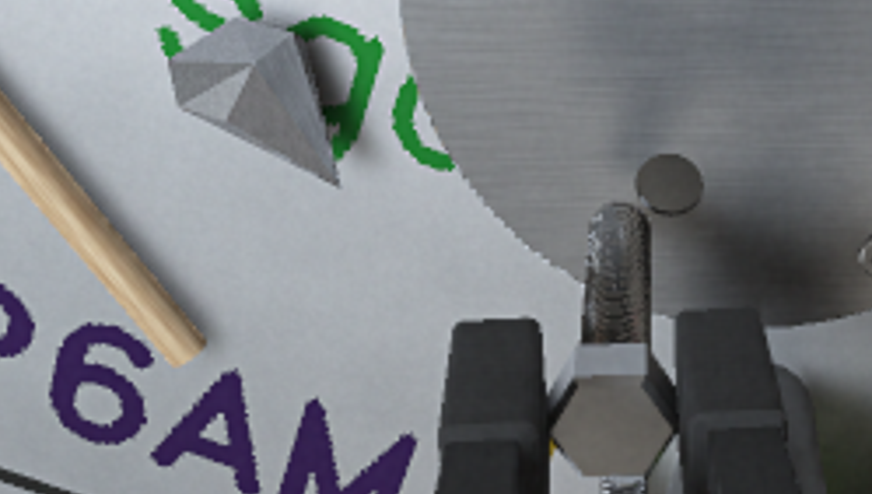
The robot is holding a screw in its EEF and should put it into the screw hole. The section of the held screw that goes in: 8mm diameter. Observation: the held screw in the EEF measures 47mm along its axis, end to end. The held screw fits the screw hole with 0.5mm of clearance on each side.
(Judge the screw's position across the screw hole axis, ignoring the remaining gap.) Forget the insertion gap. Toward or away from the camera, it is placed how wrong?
Too far away from the camera
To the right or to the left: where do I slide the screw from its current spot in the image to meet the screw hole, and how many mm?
To the right, 5.2 mm
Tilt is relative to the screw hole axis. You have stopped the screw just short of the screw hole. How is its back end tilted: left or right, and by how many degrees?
Right, 4°
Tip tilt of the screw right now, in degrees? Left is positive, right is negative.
+4°
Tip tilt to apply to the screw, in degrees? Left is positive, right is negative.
-4°
